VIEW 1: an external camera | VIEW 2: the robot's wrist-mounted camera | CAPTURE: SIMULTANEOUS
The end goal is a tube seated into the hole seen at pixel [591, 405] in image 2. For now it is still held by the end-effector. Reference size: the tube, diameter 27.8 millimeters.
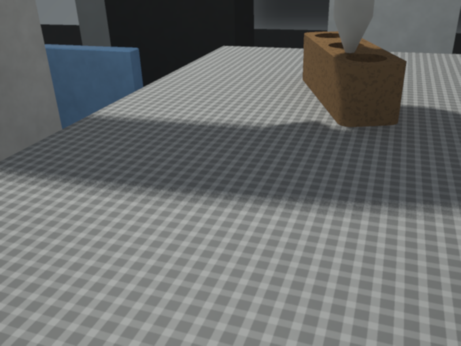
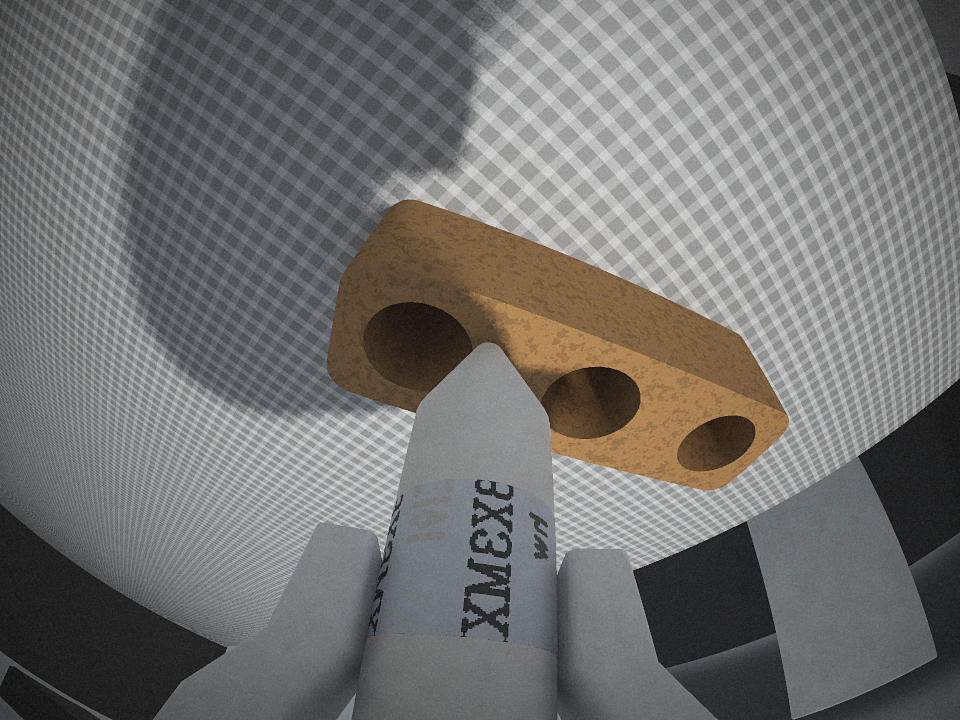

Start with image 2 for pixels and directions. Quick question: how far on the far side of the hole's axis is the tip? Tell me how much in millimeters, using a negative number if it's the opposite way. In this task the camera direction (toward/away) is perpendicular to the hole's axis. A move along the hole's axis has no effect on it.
-21.9
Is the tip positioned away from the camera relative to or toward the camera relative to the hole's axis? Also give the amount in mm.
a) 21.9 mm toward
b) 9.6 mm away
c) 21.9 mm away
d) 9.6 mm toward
a
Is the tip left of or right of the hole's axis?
Left
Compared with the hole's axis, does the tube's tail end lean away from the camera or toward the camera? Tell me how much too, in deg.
0°
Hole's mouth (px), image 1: (346, 45)
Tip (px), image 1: (349, 52)
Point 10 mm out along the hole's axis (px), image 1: (347, 32)
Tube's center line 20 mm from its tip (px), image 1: (352, 24)
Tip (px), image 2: (488, 353)
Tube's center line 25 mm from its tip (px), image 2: (481, 429)
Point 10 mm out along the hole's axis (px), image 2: (595, 432)
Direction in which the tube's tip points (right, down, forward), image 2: [0.07, -0.63, 0.77]
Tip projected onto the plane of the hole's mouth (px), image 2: (488, 350)
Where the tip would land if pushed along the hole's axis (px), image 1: (349, 53)
